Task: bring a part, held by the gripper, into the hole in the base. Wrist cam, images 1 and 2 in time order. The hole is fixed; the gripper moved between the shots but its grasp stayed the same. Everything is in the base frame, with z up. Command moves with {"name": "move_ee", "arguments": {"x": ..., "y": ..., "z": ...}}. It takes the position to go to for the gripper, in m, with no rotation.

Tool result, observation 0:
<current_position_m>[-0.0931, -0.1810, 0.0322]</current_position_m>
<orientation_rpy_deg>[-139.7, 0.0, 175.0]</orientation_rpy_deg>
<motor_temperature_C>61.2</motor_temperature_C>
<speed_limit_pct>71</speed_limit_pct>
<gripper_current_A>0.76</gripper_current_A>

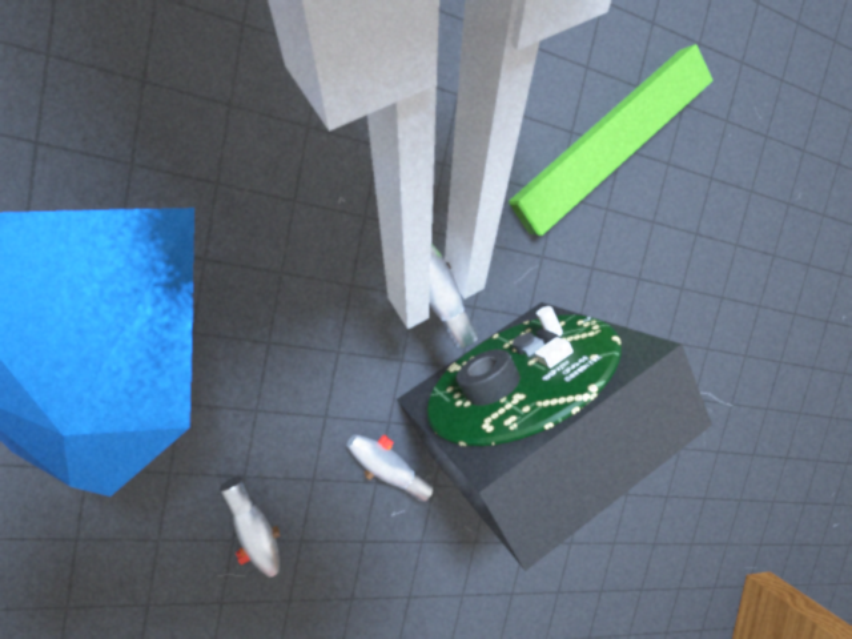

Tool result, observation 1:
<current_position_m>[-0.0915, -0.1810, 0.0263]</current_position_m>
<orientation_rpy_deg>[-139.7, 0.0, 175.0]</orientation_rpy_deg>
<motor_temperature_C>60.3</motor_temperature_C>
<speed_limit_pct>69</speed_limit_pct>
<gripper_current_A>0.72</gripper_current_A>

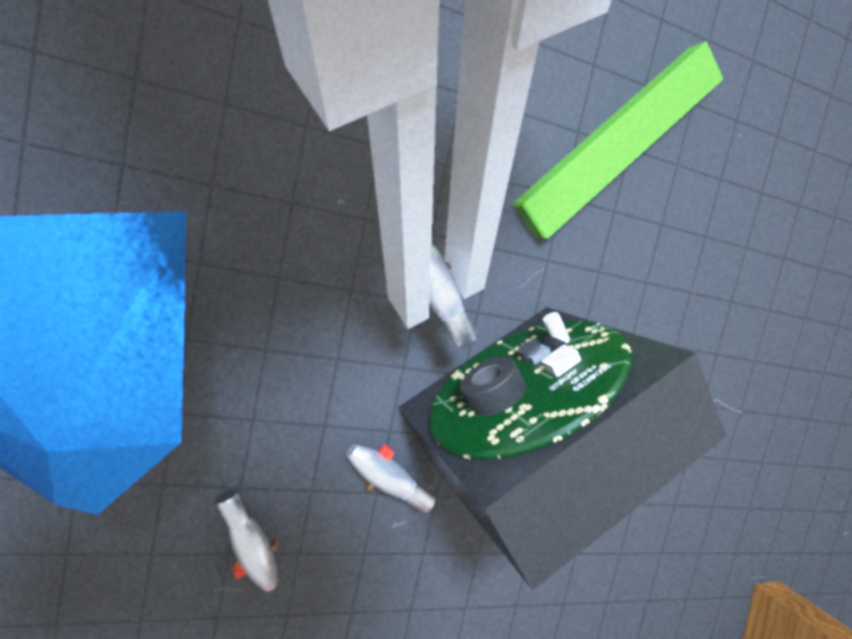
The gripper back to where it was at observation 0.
{"name": "move_ee", "arguments": {"x": -0.0931, "y": -0.1810, "z": 0.0322}}
